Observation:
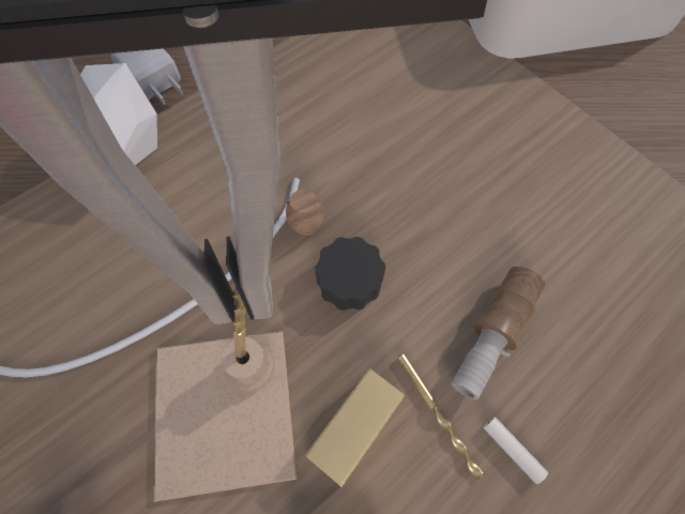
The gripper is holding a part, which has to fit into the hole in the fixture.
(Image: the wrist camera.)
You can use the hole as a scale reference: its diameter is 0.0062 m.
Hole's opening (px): [242, 357]
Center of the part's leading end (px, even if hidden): [240, 352]
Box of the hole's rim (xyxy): [235, 350, 249, 364]
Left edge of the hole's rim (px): [235, 357]
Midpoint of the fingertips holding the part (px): [242, 308]
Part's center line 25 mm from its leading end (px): [239, 332]
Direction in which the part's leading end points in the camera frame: [-0.17, 0.50, 0.85]
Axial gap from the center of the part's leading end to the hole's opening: 0.5 mm
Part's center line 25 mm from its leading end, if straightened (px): [228, 338]
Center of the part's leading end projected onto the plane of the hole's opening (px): [240, 353]
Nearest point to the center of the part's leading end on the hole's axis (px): [242, 357]

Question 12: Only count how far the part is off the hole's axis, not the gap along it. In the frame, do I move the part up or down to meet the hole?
down

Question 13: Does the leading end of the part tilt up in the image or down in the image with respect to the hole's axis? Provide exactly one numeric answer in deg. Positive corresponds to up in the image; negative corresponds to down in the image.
-6

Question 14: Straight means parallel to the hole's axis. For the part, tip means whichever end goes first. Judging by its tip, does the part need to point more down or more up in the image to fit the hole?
up

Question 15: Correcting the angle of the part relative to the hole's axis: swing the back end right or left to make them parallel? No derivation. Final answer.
Left
